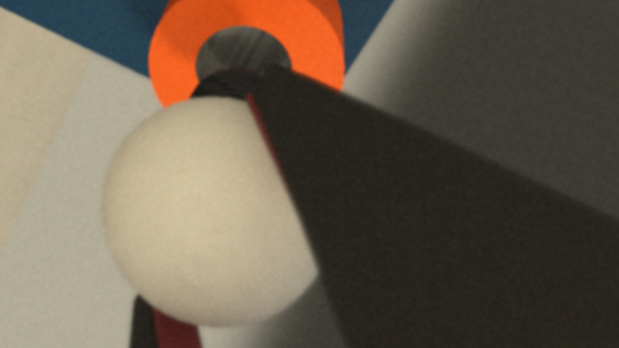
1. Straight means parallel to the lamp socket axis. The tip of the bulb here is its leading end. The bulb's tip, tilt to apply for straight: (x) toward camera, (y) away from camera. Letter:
x
